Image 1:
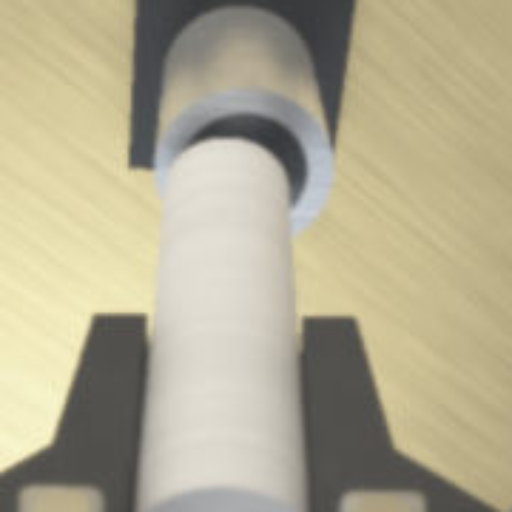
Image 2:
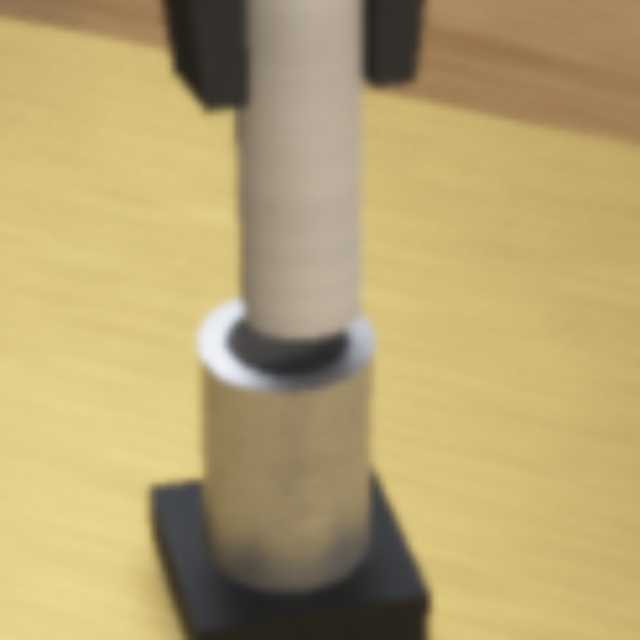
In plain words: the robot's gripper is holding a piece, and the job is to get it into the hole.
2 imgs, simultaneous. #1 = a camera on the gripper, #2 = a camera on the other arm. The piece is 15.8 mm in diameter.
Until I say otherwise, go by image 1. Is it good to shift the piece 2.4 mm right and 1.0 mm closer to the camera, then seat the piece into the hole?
Not yet. Tilt the piece's back end 8 deg closer to the camera, pivoting on its tip. Then make that move, and push it straight in.
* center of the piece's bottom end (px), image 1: (226, 192)
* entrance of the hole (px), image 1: (244, 172)
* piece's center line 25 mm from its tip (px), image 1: (224, 320)
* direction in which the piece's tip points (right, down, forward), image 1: [0.01, -0.62, 0.78]
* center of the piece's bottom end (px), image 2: (301, 310)
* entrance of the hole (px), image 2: (287, 340)
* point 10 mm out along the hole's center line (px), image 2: (287, 275)
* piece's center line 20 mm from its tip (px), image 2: (298, 166)
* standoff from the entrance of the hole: 3.5 mm
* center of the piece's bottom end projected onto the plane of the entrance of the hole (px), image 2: (301, 332)
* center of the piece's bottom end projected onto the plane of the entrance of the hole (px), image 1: (226, 180)
